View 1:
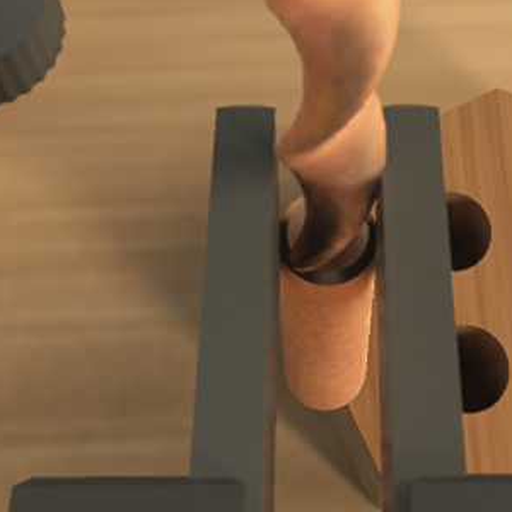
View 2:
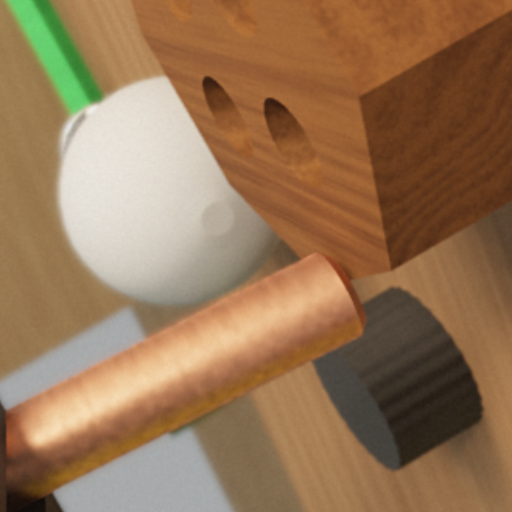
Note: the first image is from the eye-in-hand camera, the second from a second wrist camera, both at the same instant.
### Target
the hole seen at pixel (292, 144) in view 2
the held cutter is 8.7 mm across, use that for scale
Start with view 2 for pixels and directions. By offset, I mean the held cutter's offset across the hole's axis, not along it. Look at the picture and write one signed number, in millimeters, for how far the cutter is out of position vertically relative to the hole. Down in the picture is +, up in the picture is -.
+13.7 mm

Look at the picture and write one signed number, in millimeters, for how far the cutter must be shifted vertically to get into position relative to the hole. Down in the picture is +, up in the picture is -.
-13.7 mm

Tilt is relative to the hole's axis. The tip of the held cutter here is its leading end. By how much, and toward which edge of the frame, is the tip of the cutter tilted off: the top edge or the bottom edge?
3° toward the bottom edge

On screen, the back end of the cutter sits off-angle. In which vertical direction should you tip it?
Down

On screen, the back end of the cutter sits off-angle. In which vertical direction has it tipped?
Up

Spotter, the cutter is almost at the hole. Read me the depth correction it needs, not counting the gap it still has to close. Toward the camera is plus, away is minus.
+7.2 mm

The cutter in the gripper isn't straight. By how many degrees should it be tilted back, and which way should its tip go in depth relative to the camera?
5°, tip away from the camera
